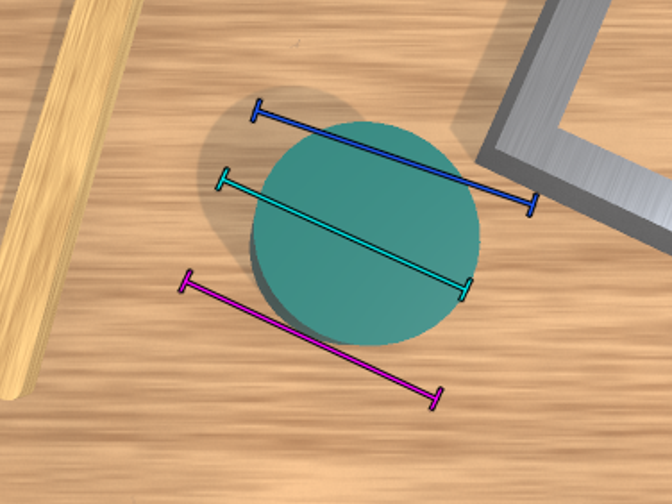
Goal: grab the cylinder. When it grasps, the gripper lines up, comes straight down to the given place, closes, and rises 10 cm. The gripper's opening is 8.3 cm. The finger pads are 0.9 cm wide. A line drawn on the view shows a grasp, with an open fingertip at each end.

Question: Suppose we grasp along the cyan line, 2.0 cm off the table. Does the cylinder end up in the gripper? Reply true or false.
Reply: true
